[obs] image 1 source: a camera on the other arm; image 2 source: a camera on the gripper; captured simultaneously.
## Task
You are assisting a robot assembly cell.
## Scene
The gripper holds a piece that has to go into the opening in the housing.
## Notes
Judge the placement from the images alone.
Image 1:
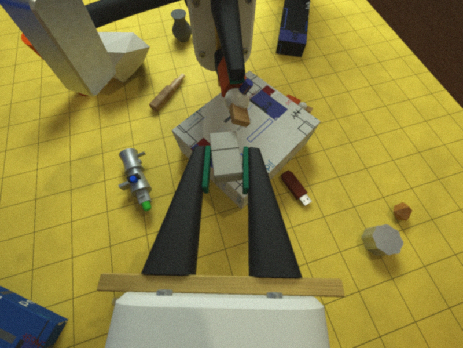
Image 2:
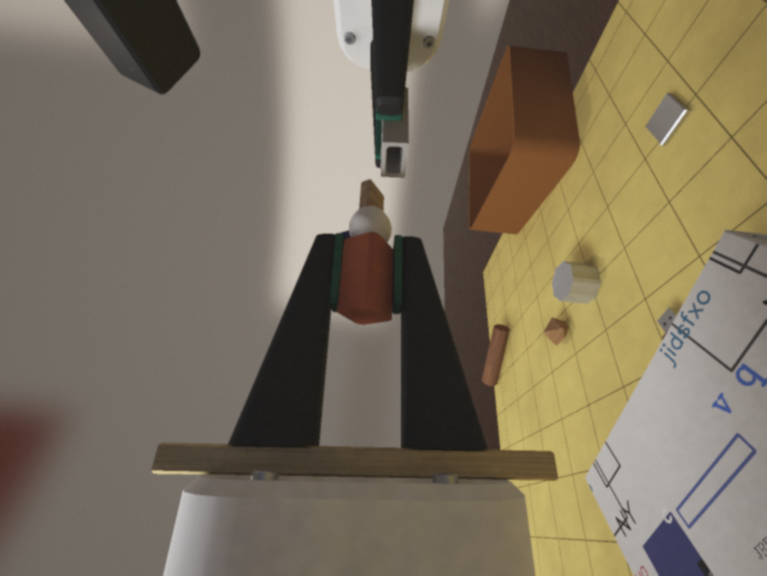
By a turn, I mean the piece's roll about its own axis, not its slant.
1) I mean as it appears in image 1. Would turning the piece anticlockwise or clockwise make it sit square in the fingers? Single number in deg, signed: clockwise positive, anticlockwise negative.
-30

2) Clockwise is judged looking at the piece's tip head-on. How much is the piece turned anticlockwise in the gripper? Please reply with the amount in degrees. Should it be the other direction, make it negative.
-30
